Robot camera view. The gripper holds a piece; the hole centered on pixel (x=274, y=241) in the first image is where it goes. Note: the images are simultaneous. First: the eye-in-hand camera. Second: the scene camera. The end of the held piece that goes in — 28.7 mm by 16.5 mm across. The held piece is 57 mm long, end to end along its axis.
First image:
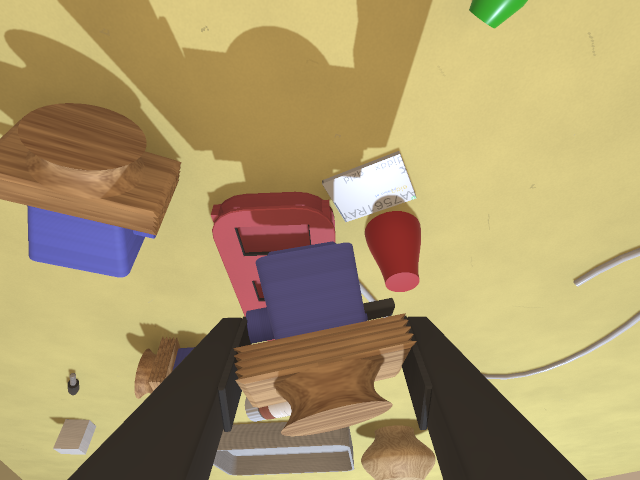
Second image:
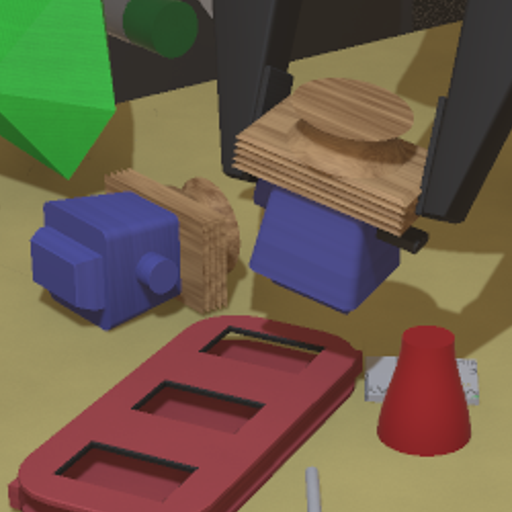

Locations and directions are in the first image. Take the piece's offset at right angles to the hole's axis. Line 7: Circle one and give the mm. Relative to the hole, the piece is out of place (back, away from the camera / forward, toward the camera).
Forward, toward the camera, 12 mm
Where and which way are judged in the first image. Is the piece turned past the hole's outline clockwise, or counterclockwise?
clockwise
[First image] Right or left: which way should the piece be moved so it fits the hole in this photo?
left
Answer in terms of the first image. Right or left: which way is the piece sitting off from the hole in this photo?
right
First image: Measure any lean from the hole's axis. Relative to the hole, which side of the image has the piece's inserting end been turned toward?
Left
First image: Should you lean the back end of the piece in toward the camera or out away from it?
toward
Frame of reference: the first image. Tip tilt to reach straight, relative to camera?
4° away from the camera.
